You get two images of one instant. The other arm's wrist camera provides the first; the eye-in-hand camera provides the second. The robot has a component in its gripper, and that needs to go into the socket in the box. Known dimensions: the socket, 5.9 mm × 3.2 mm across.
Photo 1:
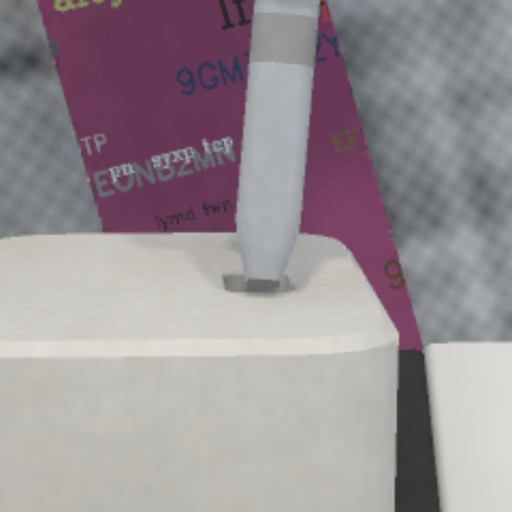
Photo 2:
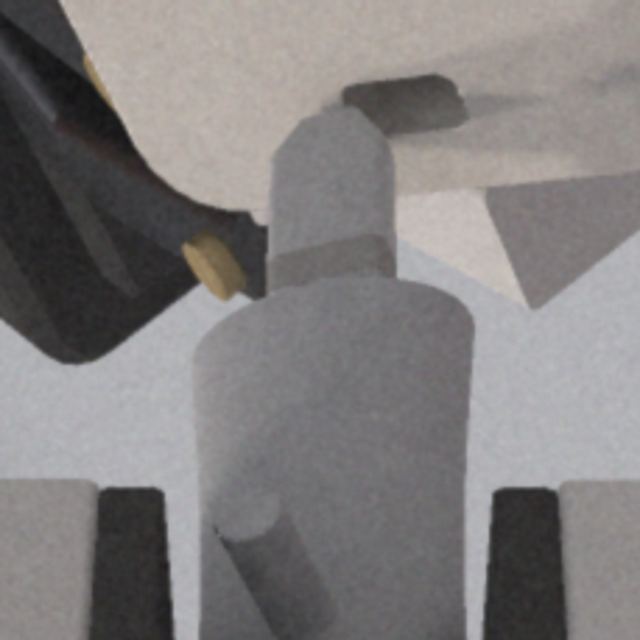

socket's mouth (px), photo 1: (257, 282)
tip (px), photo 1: (263, 282)
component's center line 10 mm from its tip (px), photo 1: (281, 66)
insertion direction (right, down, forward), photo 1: [0.01, 0.96, 0.29]
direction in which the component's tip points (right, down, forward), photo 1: [-0.09, 1.00, 0.03]
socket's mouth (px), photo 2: (403, 107)
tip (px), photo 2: (332, 124)
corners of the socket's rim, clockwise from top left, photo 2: (335, 87), (449, 73), (472, 127), (359, 140)
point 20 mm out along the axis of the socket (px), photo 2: (278, 412)
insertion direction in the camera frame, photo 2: [0.28, -0.78, 0.56]
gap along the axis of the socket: 1 mm
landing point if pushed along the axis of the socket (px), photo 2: (335, 117)
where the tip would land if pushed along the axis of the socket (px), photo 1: (262, 294)
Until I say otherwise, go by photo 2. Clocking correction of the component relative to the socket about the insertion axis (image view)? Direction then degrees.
CCW 3 deg
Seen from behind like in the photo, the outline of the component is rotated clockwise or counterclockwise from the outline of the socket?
clockwise
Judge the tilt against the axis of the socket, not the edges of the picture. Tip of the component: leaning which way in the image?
Left
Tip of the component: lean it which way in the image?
Right
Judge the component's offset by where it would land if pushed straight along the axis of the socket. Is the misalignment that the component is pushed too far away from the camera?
Yes
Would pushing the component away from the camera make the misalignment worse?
Yes
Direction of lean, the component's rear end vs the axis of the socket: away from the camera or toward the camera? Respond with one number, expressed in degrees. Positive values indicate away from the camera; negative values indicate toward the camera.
-5
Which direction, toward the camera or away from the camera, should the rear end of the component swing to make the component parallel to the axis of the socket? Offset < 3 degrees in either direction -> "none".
away
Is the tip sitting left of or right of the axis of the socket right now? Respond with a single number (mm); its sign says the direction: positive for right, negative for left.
-3
